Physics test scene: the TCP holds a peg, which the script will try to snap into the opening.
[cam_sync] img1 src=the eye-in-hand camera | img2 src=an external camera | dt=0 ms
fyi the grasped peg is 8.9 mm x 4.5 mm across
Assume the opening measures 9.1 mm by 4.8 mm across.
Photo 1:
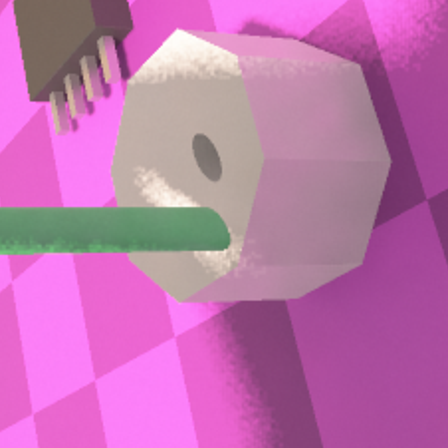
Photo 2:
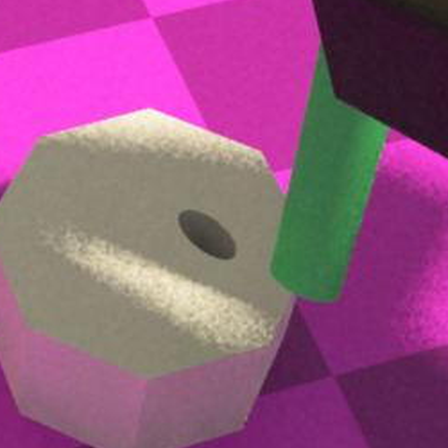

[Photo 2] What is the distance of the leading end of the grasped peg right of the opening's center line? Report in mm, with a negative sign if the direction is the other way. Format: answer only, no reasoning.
12.8
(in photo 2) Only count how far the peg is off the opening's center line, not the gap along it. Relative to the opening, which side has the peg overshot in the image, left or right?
Right
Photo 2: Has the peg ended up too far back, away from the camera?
No
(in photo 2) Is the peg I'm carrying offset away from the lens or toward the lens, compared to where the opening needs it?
It's offset toward the lens.
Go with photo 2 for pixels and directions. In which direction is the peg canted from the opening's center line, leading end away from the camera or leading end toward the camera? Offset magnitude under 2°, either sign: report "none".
none
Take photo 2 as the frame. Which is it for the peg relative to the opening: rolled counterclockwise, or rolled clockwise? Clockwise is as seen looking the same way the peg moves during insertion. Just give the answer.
Counterclockwise
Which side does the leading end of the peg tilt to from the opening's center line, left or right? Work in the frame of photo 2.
Right
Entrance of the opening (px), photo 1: (206, 157)
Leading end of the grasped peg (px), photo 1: (213, 228)
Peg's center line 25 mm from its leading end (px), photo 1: (40, 230)
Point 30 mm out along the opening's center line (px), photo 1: (18, 151)
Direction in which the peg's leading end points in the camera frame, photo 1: [0.93, 0.00, 0.37]
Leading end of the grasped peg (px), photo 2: (304, 280)
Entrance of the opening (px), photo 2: (207, 234)
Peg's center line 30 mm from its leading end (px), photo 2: (344, 127)
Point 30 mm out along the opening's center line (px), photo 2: (242, 84)
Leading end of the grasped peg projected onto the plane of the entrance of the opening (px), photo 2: (295, 309)
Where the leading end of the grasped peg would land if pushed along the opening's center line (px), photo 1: (252, 228)
